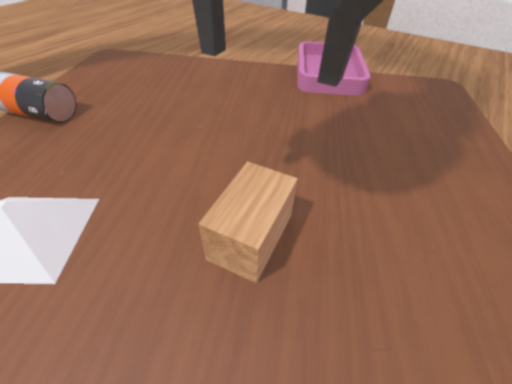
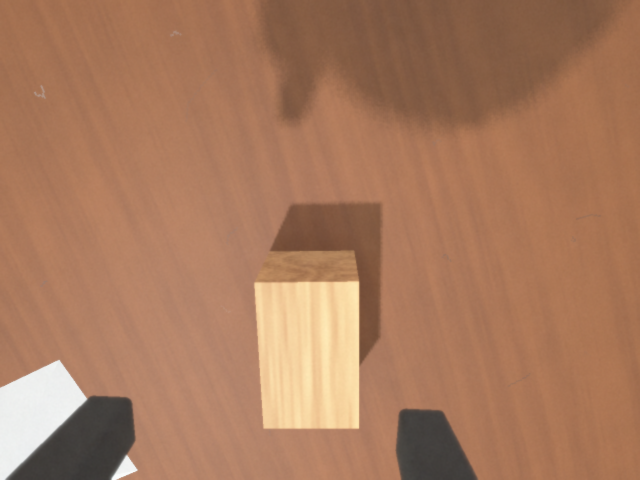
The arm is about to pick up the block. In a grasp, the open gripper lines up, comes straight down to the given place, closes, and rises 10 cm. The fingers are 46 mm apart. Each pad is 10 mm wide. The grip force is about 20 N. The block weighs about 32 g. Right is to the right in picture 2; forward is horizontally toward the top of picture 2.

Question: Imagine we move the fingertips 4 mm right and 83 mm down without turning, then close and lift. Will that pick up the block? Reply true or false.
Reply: true
